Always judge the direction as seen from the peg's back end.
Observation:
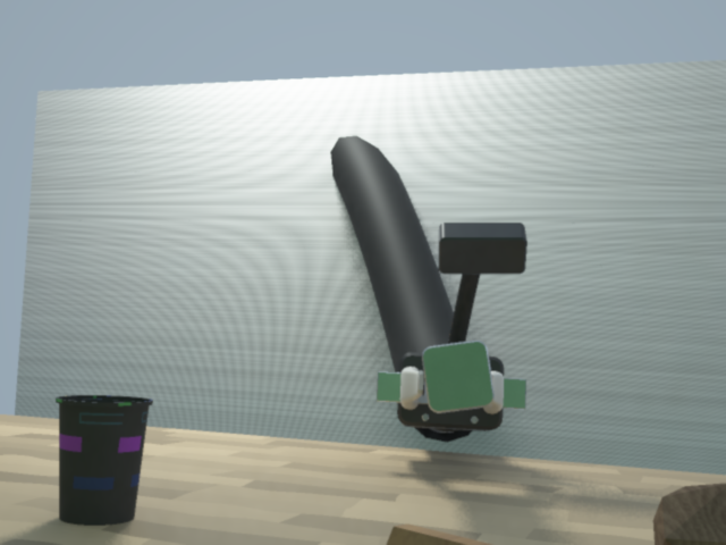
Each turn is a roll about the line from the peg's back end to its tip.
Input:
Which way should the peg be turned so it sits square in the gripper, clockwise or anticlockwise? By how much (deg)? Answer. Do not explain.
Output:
10° anticlockwise
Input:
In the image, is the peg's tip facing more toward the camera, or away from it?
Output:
Toward
